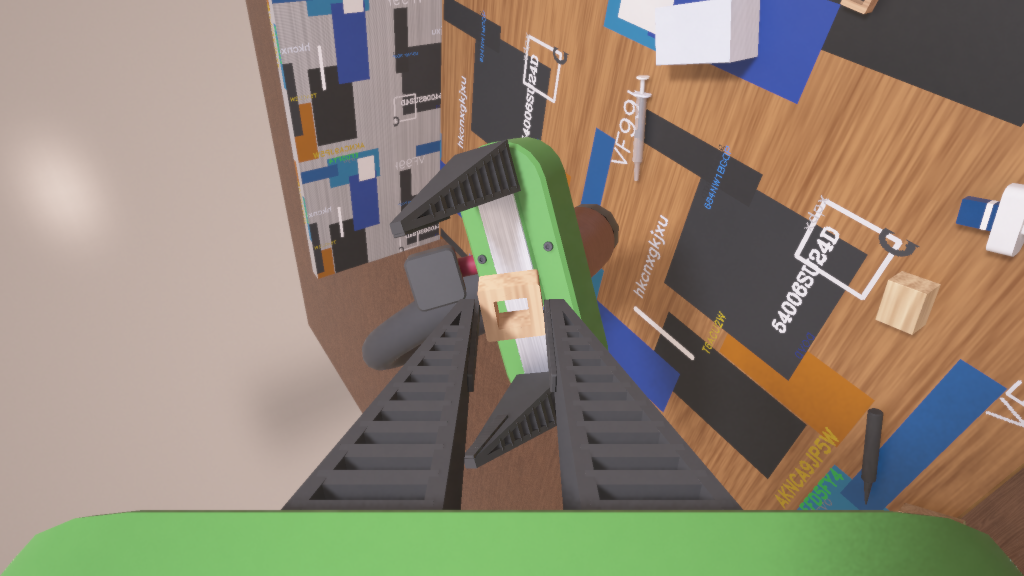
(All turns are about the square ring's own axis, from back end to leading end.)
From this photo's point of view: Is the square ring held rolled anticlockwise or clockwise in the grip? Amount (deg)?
Anticlockwise, 8°
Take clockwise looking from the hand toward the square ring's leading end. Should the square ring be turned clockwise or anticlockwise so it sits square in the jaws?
Clockwise
